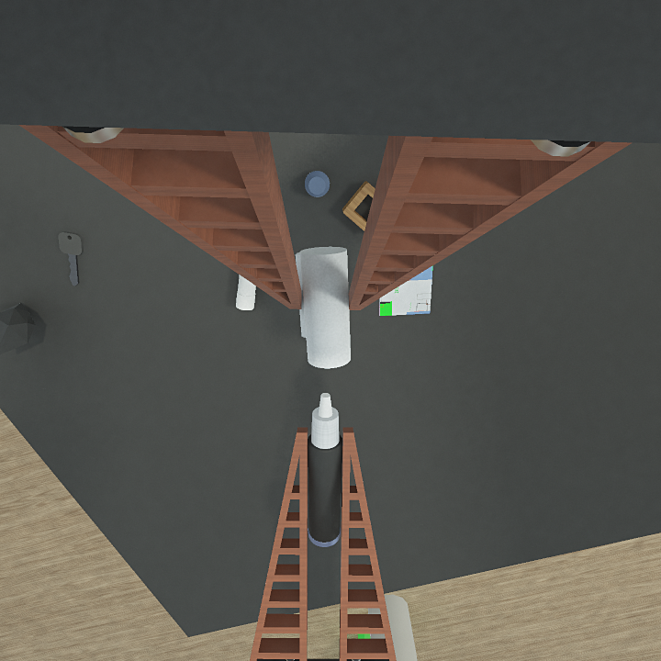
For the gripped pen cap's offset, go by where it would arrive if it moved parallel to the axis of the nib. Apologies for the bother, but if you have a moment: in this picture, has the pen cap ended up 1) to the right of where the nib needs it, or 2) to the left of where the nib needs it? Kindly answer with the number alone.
1
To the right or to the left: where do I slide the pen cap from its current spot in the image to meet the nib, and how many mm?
To the left, 1.4 mm
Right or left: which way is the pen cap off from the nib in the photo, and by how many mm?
Right, 1.4 mm
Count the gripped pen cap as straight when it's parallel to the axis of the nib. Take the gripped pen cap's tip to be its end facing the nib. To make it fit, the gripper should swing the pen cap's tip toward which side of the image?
Left
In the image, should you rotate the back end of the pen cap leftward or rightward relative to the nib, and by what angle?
Rightward, 3°
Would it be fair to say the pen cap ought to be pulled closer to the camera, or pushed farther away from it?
pushed
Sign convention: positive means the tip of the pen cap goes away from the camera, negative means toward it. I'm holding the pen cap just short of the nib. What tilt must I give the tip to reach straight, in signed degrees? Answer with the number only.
4
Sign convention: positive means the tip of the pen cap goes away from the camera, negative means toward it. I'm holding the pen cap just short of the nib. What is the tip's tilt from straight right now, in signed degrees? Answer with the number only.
-4
